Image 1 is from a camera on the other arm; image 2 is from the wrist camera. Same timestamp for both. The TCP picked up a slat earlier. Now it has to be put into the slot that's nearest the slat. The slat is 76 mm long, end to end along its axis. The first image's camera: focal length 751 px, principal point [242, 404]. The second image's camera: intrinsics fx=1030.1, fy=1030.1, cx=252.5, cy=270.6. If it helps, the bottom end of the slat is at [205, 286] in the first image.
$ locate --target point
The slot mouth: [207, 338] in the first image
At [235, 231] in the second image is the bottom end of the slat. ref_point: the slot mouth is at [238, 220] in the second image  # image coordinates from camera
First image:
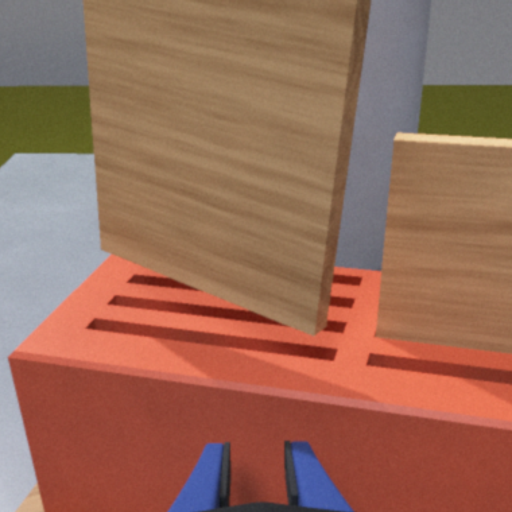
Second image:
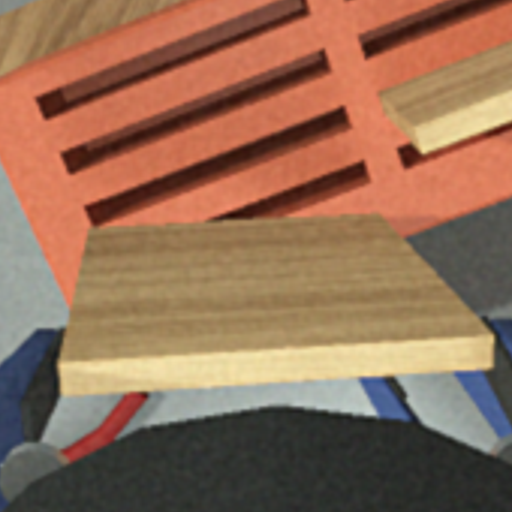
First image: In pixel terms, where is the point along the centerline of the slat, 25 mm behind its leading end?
[208, 179]

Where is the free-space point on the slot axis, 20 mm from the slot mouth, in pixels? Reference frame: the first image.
[203, 260]

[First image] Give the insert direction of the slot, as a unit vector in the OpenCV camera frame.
[0.02, 0.81, 0.58]

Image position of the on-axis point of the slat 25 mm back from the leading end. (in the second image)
[246, 264]

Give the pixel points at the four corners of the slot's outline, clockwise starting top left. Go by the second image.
[106, 258], [364, 159], [372, 182], [116, 280]

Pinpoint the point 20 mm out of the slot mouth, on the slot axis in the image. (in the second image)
[238, 245]

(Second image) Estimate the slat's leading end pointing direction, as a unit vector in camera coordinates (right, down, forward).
[-0.10, -0.28, 0.95]

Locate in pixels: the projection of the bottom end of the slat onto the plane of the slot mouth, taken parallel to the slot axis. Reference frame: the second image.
[235, 216]

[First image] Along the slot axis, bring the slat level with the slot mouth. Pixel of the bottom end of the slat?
[208, 335]

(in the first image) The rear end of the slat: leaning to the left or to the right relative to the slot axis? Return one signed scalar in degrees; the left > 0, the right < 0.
-4

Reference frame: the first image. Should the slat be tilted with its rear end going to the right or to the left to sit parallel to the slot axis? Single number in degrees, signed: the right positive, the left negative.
-4

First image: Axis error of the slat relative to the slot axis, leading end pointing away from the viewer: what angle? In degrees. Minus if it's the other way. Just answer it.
3

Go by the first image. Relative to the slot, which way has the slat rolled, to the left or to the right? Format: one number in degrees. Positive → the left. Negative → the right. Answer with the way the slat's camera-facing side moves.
20

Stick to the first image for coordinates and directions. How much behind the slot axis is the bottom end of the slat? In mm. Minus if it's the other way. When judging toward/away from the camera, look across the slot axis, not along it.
1.2

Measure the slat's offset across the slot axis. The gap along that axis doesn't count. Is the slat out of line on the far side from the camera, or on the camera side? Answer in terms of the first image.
On the far side from the camera, 1.2 mm.
